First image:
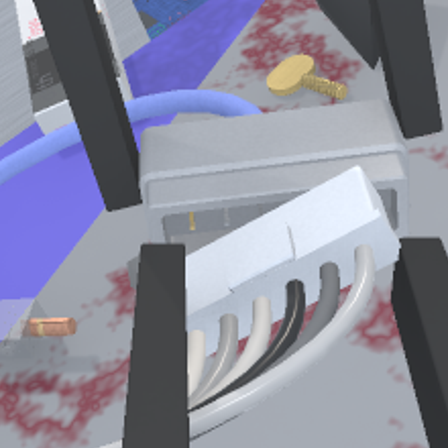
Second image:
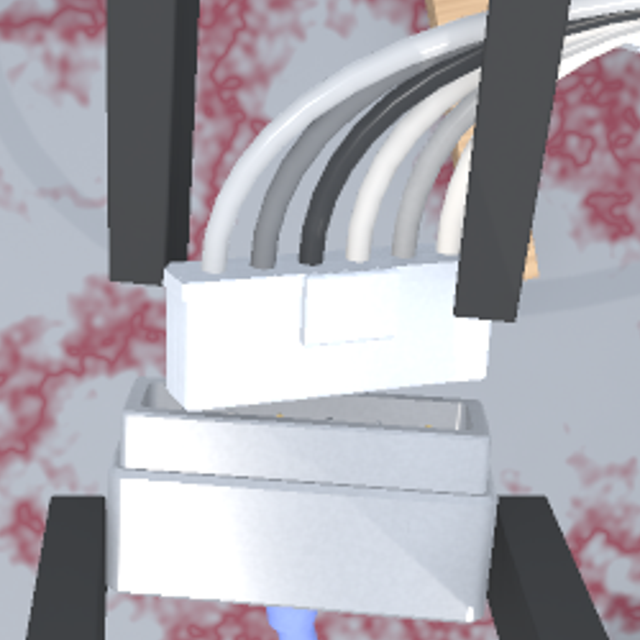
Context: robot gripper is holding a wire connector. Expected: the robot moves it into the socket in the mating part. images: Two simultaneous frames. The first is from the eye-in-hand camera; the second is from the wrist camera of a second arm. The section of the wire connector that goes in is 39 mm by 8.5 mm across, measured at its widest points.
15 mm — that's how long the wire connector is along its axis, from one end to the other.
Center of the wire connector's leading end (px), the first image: (267, 235)
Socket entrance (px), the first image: (280, 223)
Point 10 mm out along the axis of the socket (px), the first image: (286, 260)
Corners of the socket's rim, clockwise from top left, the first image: (160, 215), (396, 187), (398, 231), (168, 258)
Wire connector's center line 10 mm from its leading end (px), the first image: (274, 273)
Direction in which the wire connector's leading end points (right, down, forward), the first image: [-0.05, -0.53, 0.85]
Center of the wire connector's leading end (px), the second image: (328, 384)
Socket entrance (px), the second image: (305, 405)
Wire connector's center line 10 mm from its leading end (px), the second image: (331, 304)
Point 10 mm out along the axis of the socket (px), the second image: (310, 327)
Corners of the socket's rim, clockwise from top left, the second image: (149, 381), (467, 403), (473, 430), (139, 406)
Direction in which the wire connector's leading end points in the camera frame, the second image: [-0.01, 0.94, 0.34]
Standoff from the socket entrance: 0.29 cm
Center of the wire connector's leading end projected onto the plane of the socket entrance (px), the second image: (326, 406)
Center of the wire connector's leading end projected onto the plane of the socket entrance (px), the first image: (265, 225)
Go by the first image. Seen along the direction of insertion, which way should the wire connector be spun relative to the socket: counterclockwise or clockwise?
It should be spun clockwise.
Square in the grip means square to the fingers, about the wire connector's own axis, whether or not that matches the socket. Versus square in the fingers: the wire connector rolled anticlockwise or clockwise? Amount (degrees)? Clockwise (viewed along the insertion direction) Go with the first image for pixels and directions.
31° anticlockwise
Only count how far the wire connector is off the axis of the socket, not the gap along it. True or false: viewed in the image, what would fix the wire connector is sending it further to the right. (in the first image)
True
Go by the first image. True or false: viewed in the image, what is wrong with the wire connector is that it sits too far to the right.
False
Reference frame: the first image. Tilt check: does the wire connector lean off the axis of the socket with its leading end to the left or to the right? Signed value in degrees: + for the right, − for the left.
-1
